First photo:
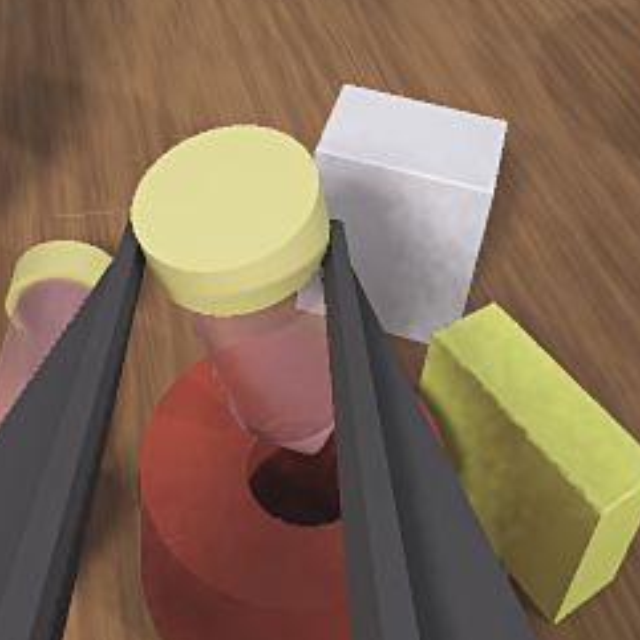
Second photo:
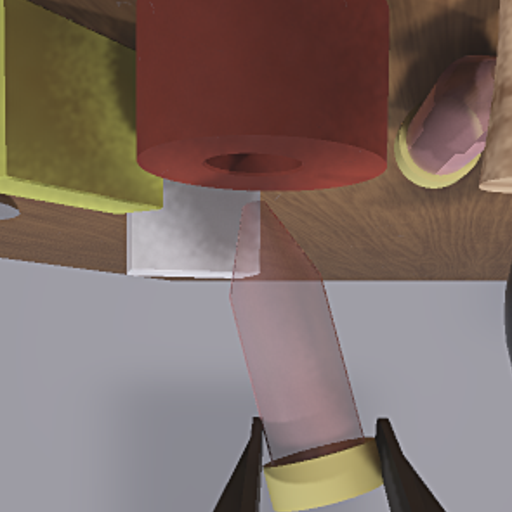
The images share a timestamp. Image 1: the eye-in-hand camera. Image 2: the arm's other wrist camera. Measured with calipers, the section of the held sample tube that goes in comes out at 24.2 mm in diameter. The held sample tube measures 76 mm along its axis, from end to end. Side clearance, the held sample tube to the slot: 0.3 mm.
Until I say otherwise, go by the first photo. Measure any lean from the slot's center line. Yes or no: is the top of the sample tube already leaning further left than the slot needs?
yes
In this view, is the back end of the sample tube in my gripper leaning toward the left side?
Yes
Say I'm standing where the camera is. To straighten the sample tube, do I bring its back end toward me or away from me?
Away
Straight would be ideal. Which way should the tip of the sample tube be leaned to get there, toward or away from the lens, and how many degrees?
Toward the lens, 9°
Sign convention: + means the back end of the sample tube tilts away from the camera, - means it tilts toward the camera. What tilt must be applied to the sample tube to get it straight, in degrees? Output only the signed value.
+9
